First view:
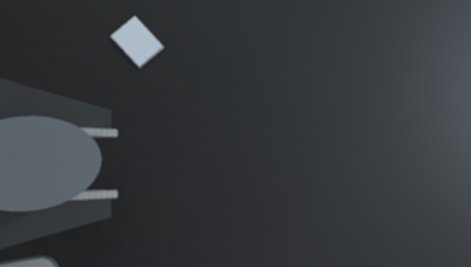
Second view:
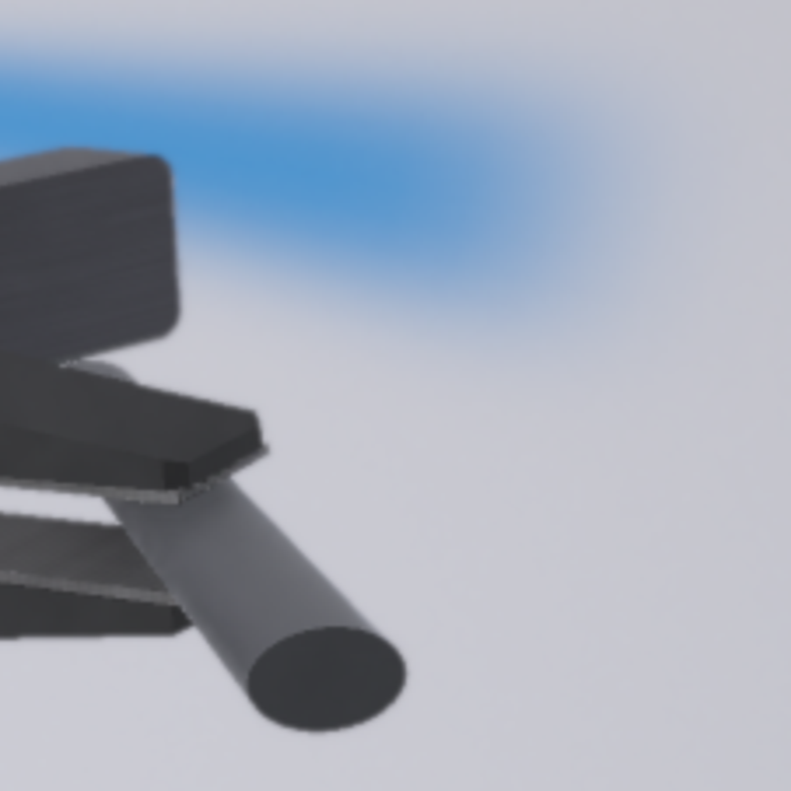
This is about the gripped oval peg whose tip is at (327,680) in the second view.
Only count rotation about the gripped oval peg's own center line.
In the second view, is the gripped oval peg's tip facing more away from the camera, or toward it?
Toward
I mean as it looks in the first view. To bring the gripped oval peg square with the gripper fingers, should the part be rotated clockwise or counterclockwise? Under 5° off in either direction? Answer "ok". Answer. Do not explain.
Clockwise
